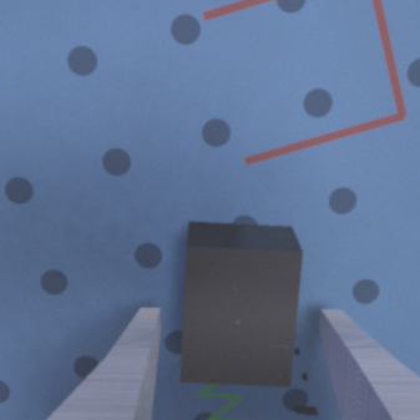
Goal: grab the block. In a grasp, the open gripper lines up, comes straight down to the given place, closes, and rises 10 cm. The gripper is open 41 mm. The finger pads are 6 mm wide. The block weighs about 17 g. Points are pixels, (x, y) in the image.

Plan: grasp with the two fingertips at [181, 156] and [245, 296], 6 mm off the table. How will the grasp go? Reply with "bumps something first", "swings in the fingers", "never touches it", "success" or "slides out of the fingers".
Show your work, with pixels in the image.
Way in: a finger hits the block at [264, 329].
Answer: bumps something first
